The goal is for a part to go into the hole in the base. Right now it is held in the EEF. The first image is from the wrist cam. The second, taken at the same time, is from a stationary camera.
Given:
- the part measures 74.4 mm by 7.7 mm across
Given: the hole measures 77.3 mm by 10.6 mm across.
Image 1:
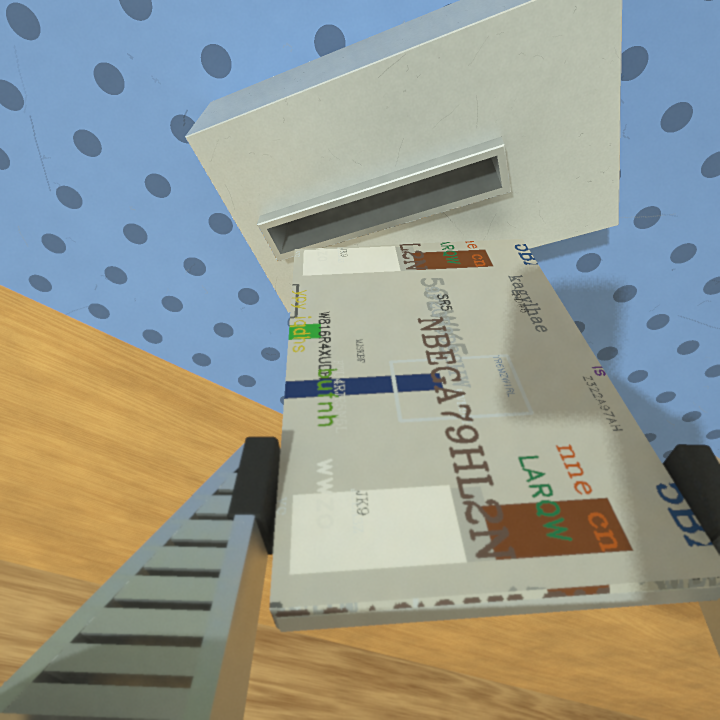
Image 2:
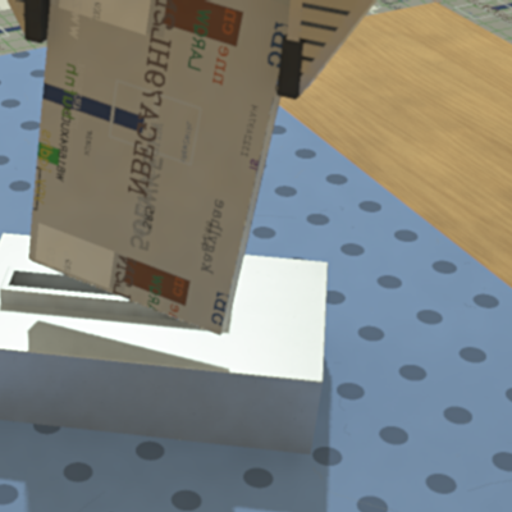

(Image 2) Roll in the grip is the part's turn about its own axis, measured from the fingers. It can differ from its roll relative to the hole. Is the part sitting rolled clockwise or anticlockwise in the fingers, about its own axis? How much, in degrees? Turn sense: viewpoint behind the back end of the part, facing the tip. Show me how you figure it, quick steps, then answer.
Across its tip, its midline runs from (34, 257) to (222, 331)
Square in the fingers, that would run from (34, 257) to (222, 331)
So it's rolled about 0°
So: 0 degrees
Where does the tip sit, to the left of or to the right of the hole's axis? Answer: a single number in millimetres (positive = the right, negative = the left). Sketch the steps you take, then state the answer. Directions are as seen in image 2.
Tip at (125, 293), hole at (115, 287)
Gap along the axis ≈ 7.4 mm
Pushed straight in, it lands at (125, 311)
Its miss has a component of 10.0 px to the right
Scale that way ≈ 2.83 px/mm
Offset = 10.0 / 2.83 = 3.5 mm
So: 3.5
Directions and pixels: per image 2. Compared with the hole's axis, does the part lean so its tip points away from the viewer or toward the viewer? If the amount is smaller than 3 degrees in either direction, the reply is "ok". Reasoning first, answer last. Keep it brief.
Tip at (125, 293)
50 mm back along its center line: (146, 163)
If it were straight, that would be at (129, 161)
The difference has a component of 0.3 px toward the viewer
At about 1.51 px/mm, that's 0.3 / 1.51 = 0.2 mm
Its back end leans asin(0.2 / 50) = 0° that way
So: ok
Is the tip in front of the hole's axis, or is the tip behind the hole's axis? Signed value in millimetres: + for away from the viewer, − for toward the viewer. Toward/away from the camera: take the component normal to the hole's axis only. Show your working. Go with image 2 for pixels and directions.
Image 2: tip at (125, 293), hole at (115, 287)
Image 1: tip at (408, 252), hole at (379, 209)
Let g be the gap along the axis, d the offset away from image 2's camera, and s the offset to the right in image 2
s ≈ 3.5 mm
In image 2 it looks -2.0 mm out along the axis: 0.83 g + 0.55 d = -2.0
In image 1 it looks 13.8 mm out along the axis: 0.47 g - 0.79 d - 0.39 s = 13.8
Solving: g = 7.4 mm, d = -14.8 mm
So: -14.8
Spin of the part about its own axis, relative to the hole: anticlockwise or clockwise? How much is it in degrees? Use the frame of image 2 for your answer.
19 degrees clockwise
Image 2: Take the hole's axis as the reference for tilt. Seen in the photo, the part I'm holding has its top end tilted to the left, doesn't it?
No
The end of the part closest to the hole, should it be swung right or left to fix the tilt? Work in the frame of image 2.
It should be swung right.
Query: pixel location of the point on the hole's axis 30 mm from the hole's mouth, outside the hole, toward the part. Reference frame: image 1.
(379, 260)
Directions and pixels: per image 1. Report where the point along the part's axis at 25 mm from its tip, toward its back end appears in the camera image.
(419, 296)
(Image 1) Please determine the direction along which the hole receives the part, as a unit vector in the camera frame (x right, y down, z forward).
[0.03, -0.71, 0.71]
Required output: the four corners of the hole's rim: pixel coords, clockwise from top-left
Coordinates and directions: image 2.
(13, 269), (225, 289), (222, 306), (7, 285)
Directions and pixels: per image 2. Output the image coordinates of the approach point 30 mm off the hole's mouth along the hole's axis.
(117, 213)
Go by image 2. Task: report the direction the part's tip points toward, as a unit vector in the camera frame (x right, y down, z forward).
[-0.09, 0.74, 0.67]
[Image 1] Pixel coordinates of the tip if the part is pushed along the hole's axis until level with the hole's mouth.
(407, 240)
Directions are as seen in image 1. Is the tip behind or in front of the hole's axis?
behind
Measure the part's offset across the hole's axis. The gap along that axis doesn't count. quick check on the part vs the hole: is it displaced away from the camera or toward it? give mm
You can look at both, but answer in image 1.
away from the camera, 12.2 mm
